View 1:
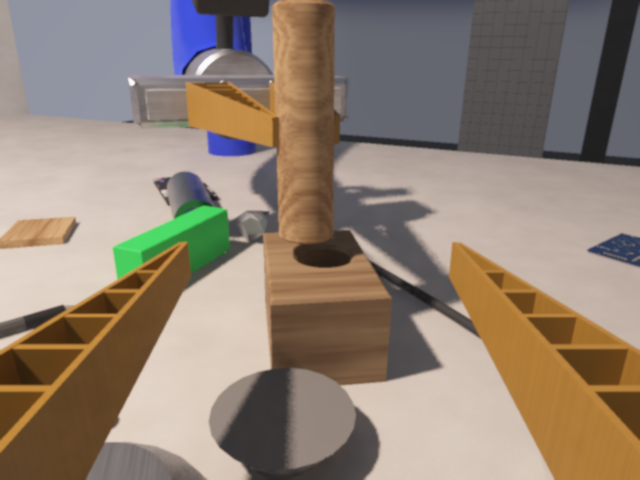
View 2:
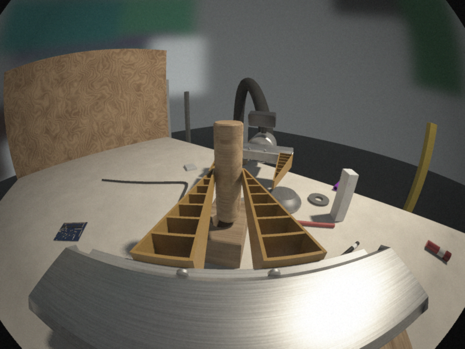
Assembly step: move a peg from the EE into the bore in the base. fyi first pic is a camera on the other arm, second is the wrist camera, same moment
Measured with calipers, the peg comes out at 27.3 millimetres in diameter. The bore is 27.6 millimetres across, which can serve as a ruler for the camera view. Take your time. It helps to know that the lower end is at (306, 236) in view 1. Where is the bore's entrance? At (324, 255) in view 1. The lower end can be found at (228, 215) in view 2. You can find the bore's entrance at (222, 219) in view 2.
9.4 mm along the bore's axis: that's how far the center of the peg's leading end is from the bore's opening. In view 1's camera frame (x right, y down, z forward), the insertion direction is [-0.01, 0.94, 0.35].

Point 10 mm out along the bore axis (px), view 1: (324, 236)
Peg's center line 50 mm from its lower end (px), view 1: (305, 135)
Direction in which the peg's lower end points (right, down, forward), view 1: [0.00, 0.95, 0.32]
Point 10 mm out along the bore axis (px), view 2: (221, 212)
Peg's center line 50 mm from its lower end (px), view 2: (228, 177)
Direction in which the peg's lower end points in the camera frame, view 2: [0.00, 0.91, 0.40]
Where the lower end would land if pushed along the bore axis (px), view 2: (228, 221)
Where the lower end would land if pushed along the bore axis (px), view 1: (306, 253)
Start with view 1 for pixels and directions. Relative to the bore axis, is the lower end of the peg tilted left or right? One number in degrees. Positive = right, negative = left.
+0.8
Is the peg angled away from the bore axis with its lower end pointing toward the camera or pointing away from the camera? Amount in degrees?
Toward, 2.3 deg
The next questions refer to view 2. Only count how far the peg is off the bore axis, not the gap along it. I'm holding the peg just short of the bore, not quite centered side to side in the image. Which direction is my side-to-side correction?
Leftward.
